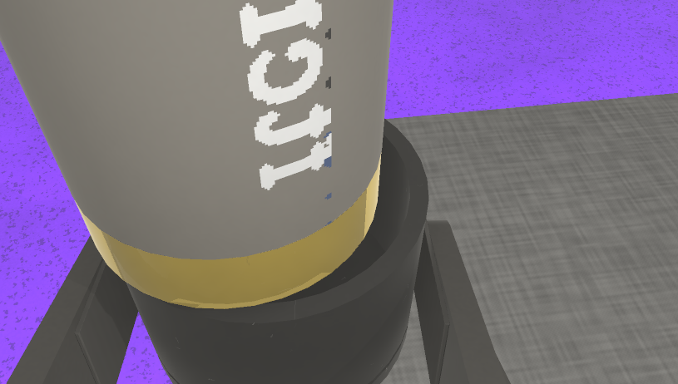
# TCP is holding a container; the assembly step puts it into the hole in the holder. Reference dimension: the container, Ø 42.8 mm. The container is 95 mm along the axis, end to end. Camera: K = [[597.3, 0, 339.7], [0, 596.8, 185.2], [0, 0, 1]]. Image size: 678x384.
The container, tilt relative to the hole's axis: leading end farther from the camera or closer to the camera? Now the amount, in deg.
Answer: 0°
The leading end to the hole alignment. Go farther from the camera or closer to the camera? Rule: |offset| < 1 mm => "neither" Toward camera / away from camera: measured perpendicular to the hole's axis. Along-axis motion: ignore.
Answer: Farther
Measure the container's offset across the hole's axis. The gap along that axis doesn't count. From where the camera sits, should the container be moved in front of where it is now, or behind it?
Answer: behind
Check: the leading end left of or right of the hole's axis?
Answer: Left
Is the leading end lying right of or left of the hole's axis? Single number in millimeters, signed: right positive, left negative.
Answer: -5.0
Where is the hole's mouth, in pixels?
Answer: (269, 183)
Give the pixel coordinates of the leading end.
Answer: (238, 196)
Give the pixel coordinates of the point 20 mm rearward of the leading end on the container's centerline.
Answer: (220, 91)
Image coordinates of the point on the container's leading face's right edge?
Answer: (360, 179)
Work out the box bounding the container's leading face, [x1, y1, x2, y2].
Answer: [108, 116, 363, 303]
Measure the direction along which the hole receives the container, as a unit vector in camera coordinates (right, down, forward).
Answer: [-0.01, 0.69, 0.72]
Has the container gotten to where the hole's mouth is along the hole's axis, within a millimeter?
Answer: Yes
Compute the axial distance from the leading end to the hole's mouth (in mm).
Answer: 0.2
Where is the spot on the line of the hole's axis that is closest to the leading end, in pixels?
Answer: (269, 183)
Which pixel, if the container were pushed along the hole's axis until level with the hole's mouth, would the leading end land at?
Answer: (238, 197)
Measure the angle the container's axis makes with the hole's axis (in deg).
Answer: 0
